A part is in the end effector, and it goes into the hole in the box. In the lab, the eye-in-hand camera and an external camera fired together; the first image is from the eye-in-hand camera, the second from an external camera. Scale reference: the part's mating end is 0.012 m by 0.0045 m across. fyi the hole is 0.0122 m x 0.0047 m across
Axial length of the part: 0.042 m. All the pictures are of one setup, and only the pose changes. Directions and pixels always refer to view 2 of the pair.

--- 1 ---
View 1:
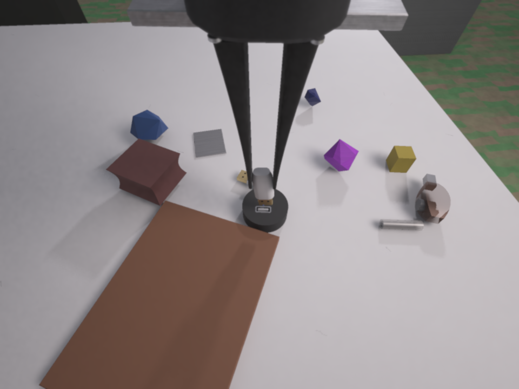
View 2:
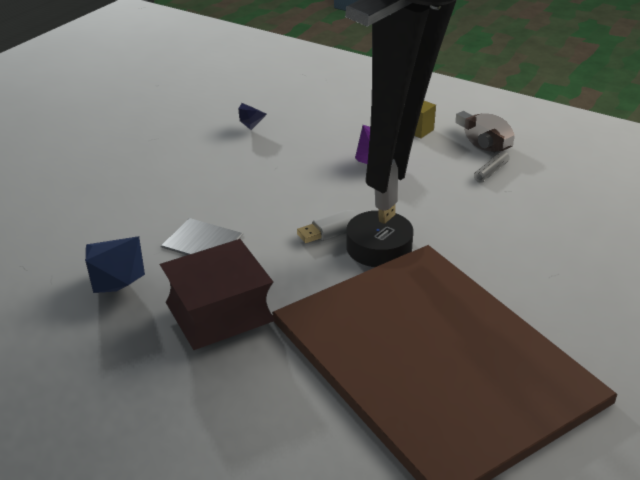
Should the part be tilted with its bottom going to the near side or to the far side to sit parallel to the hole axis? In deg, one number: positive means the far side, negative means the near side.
-5
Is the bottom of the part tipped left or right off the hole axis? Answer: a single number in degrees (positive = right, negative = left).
+4
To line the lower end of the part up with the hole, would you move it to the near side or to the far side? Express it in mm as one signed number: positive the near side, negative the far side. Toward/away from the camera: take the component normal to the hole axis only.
+1.7
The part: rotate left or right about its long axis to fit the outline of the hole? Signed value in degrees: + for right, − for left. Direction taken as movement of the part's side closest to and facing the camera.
+1
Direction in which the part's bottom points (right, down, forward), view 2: [0.08, 0.74, 0.66]

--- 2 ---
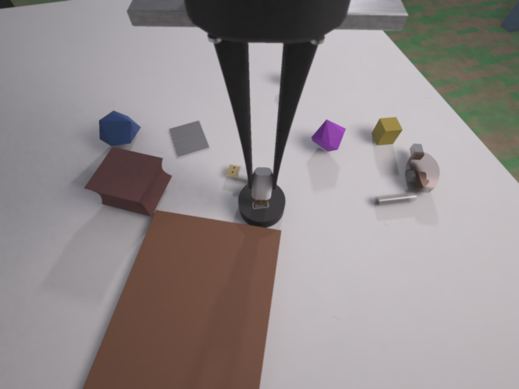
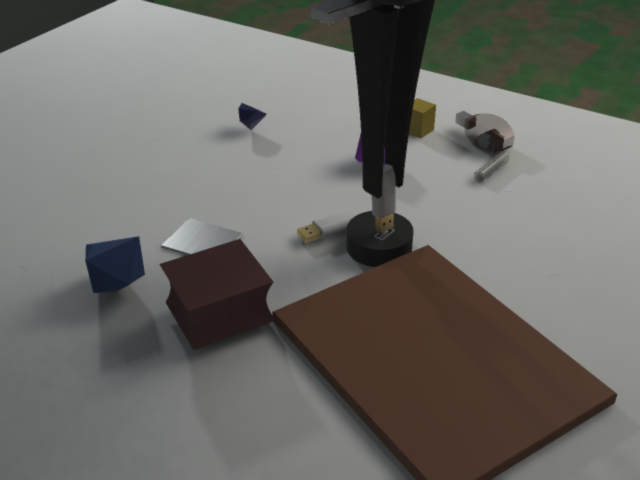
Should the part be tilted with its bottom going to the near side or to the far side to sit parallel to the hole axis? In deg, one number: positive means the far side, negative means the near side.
+7
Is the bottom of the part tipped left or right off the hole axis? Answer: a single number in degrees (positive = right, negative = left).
+4
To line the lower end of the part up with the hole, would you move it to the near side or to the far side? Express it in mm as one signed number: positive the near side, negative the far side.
-0.1
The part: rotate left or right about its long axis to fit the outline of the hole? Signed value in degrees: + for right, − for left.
+9
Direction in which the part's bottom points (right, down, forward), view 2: [0.07, 0.87, 0.50]

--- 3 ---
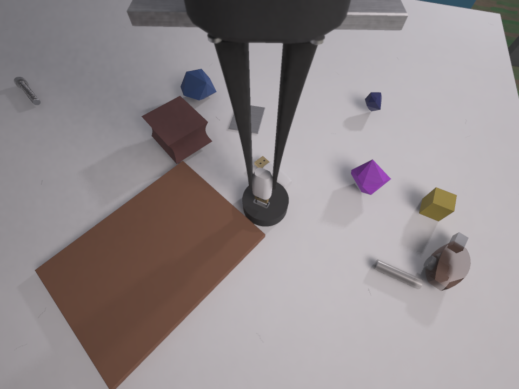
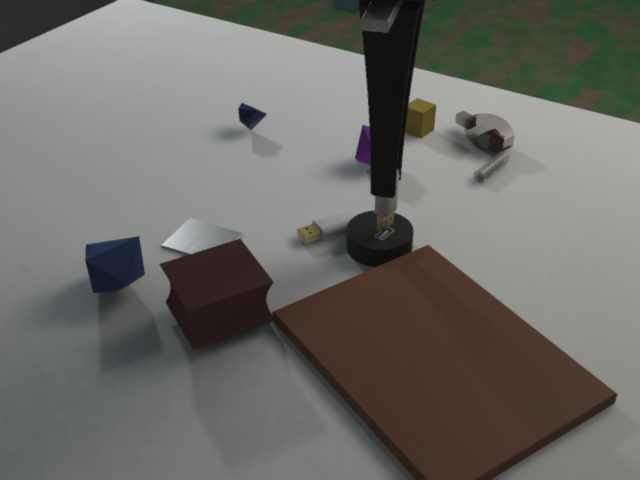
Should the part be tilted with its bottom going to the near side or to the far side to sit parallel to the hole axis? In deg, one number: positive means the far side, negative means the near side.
0
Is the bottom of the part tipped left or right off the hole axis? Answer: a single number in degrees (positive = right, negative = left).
0
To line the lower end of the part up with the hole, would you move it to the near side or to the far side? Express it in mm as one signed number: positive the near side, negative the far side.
0.0
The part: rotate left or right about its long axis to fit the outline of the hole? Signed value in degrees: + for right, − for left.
0
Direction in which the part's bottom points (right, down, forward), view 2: [0.00, 0.80, 0.60]

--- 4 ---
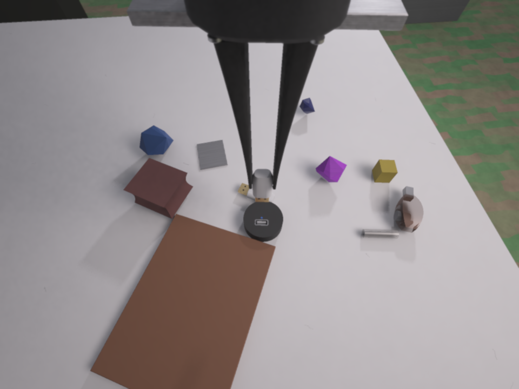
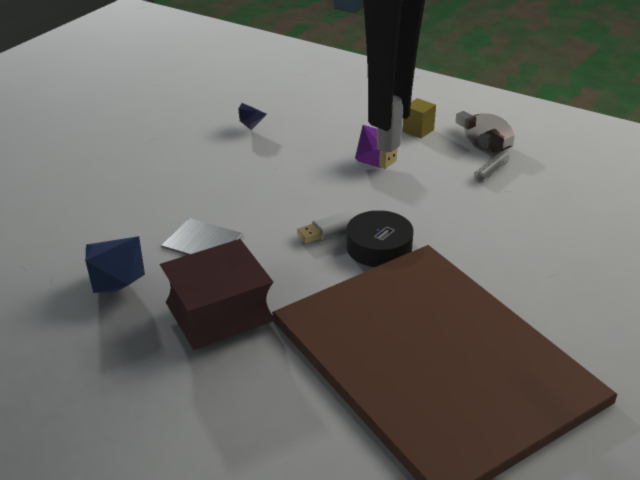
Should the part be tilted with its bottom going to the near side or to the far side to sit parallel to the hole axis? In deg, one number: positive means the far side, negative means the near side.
0
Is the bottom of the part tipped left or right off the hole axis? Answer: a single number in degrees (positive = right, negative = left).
0
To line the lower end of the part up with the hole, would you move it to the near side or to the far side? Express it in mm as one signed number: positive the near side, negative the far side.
0.0
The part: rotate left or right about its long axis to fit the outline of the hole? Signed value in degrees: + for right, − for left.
0
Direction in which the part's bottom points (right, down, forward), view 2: [0.01, 0.80, 0.60]

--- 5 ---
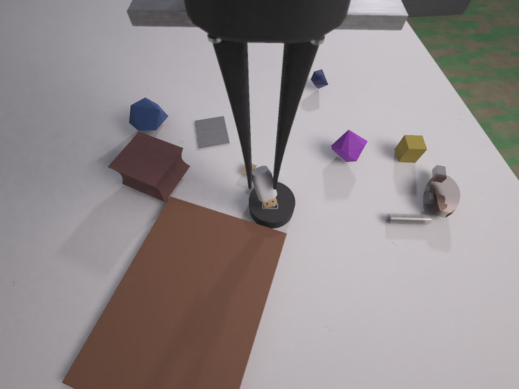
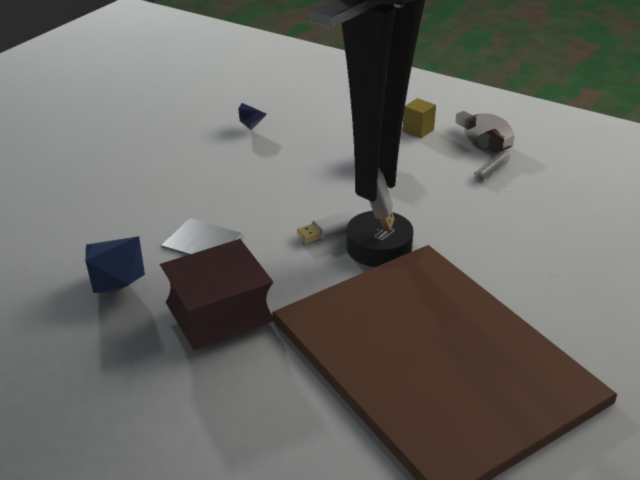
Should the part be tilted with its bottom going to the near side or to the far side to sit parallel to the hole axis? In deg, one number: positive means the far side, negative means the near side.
-5
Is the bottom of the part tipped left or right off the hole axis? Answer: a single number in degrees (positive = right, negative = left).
+17
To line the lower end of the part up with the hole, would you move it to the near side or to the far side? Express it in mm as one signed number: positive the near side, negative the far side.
-1.7
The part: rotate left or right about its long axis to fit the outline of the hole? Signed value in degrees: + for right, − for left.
-21
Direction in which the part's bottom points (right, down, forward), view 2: [0.31, 0.73, 0.61]
